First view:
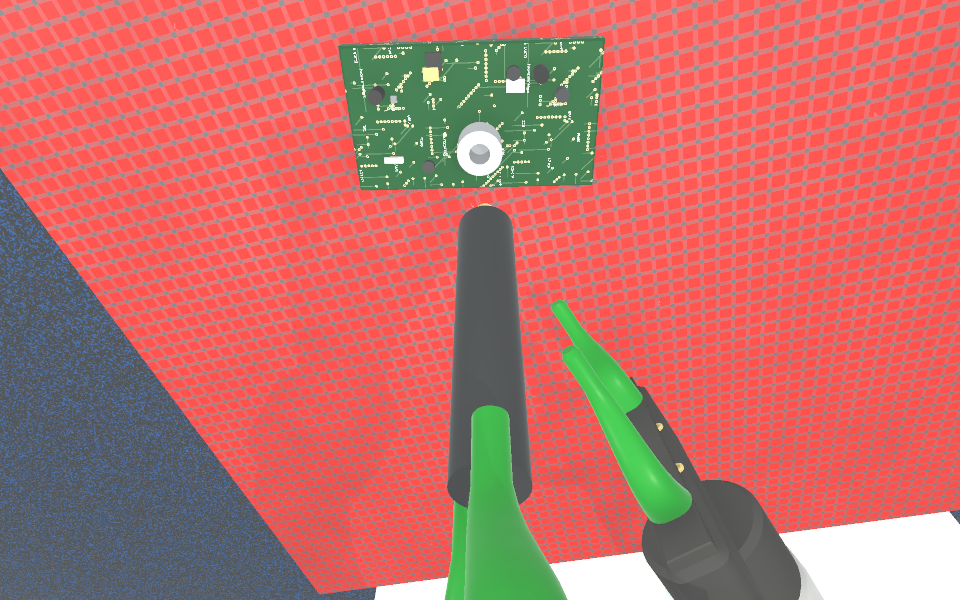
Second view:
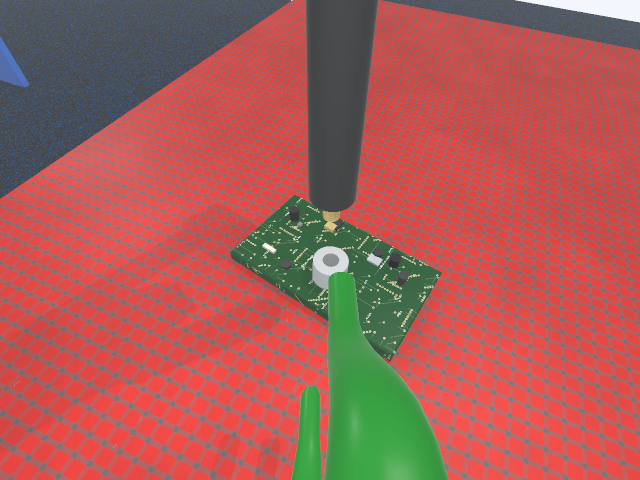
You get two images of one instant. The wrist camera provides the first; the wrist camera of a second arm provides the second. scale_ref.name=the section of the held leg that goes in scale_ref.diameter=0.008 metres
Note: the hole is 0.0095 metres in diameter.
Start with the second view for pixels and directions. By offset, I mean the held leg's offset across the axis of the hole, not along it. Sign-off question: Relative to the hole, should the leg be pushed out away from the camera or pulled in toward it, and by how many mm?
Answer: Out away from the camera, 8.4 mm
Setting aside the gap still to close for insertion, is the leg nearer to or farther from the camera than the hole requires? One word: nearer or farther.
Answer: nearer
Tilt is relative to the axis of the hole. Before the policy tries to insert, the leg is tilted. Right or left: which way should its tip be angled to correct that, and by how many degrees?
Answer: Left, 2 degrees
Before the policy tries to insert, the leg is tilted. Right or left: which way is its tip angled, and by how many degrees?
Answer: Right, 2 degrees
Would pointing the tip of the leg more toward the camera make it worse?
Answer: No
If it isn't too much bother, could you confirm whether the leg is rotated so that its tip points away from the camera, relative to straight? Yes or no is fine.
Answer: Yes
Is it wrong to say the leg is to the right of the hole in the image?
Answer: Yes
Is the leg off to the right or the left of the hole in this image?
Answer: The left
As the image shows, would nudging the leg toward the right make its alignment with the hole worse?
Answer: No
